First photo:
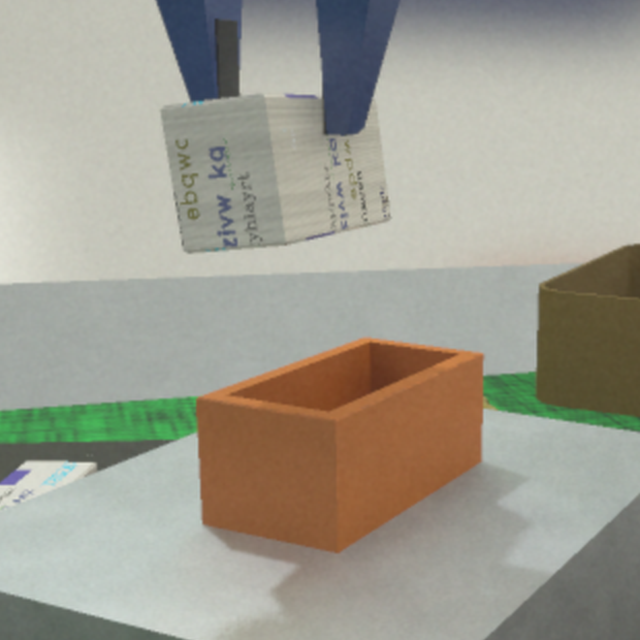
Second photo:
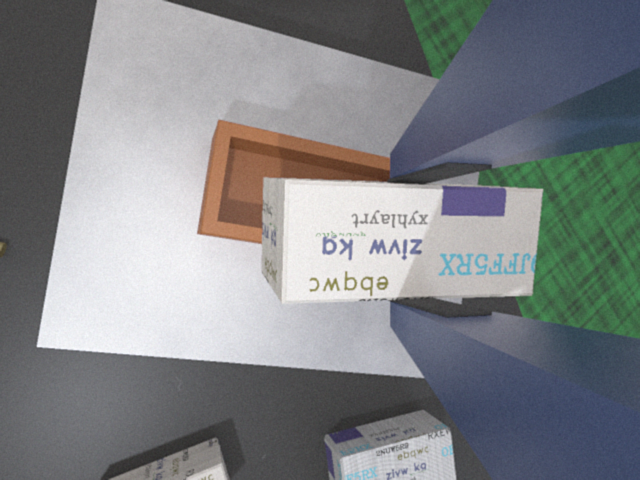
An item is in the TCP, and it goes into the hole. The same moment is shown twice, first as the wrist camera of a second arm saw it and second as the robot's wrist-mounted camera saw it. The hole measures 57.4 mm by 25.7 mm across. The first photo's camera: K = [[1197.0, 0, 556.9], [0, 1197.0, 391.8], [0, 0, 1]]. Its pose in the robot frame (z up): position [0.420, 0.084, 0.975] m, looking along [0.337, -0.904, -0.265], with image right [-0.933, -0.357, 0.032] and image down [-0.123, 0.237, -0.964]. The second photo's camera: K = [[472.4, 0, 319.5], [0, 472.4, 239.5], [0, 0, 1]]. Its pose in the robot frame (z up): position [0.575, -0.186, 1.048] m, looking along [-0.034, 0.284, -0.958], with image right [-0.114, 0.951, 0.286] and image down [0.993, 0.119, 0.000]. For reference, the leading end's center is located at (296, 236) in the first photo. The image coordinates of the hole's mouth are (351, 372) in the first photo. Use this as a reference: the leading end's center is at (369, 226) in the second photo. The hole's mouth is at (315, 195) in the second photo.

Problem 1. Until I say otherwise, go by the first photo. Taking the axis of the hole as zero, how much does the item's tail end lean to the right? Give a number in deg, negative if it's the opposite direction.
-7
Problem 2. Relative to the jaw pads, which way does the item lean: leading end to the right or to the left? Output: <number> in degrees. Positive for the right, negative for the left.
+8
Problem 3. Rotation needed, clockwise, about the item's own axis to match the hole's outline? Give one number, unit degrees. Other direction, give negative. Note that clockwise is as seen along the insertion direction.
+9
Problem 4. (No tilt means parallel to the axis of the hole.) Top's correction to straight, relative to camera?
5° toward the camera.
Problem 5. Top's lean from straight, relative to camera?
5° away from the camera.
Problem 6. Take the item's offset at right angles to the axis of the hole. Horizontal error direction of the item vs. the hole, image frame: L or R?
L
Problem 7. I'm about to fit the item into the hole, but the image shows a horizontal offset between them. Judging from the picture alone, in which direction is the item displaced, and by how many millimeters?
Left, 11.5 mm.
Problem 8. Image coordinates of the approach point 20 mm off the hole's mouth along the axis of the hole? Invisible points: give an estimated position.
(350, 286)
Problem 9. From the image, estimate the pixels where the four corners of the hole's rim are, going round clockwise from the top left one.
(225, 395), (369, 341), (460, 354), (329, 411)
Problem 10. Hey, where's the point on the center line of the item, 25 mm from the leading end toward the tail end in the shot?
(279, 119)
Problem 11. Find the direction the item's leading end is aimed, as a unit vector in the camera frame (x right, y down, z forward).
[0.10, 0.97, 0.20]
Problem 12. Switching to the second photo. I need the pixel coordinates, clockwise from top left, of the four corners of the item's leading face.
(266, 180), (464, 187), (458, 266), (264, 268)
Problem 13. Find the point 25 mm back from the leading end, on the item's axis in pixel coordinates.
(412, 240)
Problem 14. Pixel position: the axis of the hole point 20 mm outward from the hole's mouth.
(336, 189)
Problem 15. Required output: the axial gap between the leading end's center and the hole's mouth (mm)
31.1 mm
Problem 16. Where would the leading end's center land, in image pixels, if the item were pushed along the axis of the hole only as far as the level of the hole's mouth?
(331, 229)
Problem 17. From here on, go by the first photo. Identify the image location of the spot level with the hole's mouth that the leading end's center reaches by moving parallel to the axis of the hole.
(300, 374)
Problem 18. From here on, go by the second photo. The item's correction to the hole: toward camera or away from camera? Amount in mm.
Toward camera, 2.9 mm.
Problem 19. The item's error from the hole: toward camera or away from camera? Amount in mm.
Away from camera, 2.9 mm.
